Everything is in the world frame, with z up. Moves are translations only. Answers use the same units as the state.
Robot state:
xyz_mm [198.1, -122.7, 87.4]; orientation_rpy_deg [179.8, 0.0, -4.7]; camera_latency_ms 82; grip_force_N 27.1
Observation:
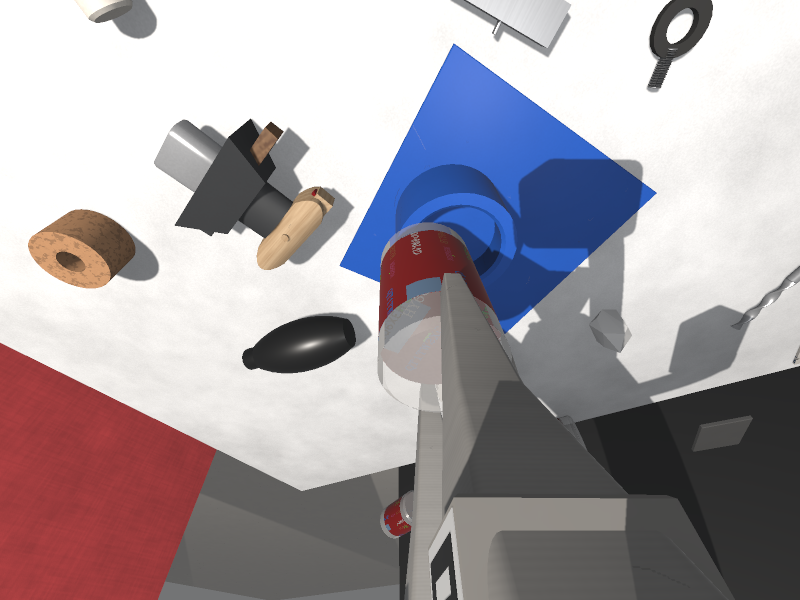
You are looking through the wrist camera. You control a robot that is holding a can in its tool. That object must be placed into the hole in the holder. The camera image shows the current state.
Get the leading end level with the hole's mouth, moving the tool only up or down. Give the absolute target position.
[198.1, -122.7, 81.8]
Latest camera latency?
82 ms
